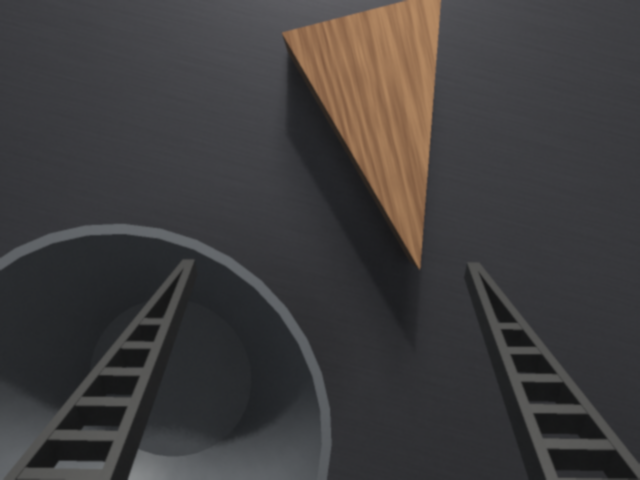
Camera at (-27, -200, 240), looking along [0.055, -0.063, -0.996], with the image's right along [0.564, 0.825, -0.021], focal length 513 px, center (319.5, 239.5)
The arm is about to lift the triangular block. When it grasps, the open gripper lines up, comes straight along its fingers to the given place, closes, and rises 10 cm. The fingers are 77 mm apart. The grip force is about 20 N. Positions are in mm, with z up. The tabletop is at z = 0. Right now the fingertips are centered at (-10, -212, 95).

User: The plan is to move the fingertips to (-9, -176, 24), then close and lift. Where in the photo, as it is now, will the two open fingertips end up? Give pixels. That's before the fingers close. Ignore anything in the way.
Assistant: (311, 200) and (496, 201)

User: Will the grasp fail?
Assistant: No.

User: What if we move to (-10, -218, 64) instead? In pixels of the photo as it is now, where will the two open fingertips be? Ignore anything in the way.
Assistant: (203, 266) and (425, 268)

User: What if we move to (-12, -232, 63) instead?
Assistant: (169, 282) and (389, 285)

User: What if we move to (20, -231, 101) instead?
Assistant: (195, 397) and (471, 401)

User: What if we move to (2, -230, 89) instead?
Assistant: (176, 332) and (432, 336)

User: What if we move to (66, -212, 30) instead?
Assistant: (340, 395) and (525, 398)

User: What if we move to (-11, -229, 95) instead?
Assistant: (146, 299) and (413, 303)

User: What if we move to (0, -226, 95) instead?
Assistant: (177, 324) and (443, 327)

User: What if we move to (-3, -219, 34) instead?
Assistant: (231, 273) and (421, 275)
